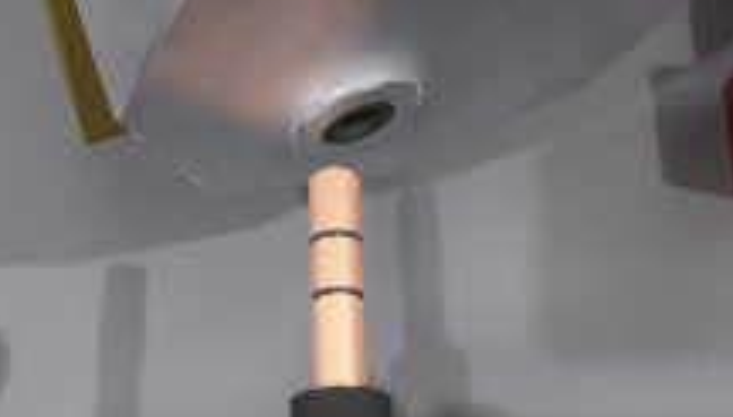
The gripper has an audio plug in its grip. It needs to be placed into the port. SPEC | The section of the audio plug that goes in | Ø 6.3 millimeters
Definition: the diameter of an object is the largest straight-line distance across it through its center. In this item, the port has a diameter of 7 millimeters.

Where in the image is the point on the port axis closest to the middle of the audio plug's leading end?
(367, 149)
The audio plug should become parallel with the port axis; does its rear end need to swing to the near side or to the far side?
Far side
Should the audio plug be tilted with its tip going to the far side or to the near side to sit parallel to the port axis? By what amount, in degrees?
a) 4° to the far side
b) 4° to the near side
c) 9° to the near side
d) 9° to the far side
c
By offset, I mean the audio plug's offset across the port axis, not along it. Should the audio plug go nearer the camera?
Yes
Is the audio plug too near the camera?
No
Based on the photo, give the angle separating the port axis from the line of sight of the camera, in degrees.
67
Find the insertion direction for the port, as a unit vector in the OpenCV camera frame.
[-0.31, -0.94, 0.16]
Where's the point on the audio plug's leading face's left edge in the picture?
(316, 177)
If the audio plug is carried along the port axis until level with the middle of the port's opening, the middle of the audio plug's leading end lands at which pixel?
(324, 149)
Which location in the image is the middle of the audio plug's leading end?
(333, 174)
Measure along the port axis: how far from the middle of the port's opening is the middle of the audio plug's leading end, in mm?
3.6 mm
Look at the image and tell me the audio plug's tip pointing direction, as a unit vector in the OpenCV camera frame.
[0.00, -0.97, 0.24]
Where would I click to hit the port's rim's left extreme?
(331, 135)
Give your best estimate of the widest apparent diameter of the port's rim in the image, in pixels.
58
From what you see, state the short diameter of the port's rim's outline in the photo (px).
22
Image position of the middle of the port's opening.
(358, 123)
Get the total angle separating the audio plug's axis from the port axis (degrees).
18
